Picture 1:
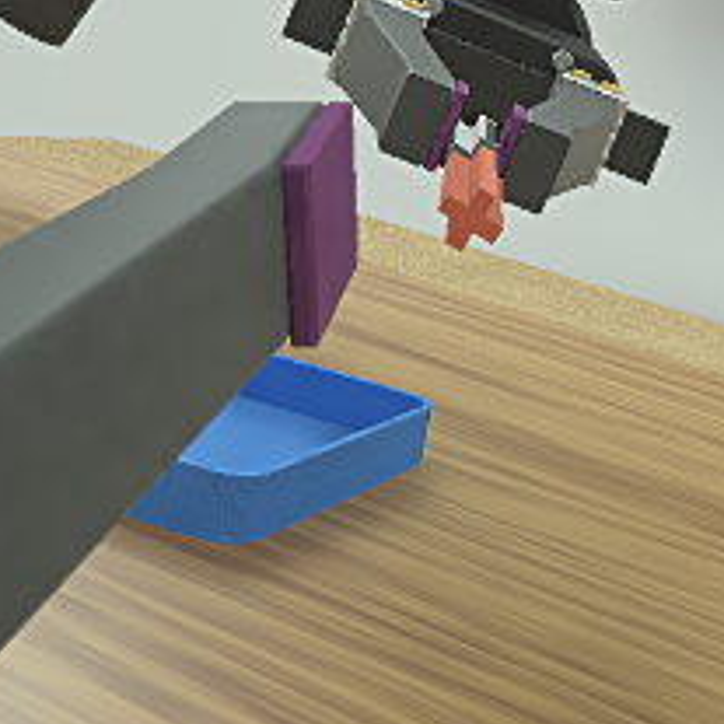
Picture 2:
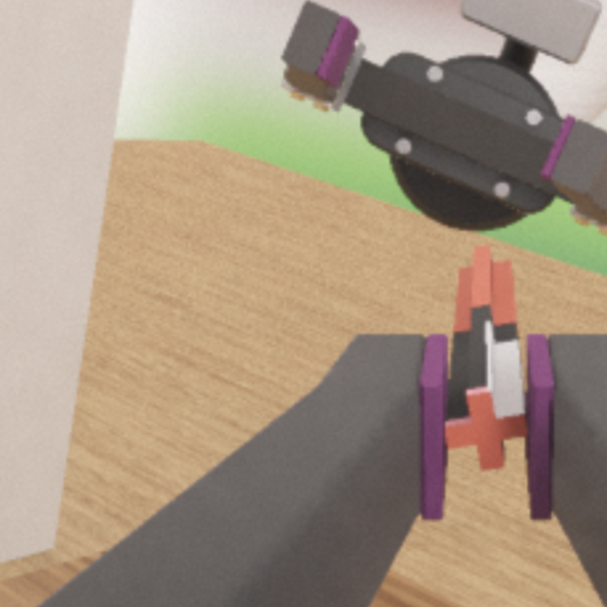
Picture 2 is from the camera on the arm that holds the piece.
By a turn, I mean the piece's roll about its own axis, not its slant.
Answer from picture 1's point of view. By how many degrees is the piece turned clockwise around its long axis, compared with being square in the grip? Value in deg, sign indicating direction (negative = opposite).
9.9
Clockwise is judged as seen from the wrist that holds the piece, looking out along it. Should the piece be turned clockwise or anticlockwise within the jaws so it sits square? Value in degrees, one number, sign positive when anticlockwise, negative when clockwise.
-9.9
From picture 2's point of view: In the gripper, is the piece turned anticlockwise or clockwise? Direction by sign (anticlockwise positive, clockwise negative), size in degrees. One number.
9.9
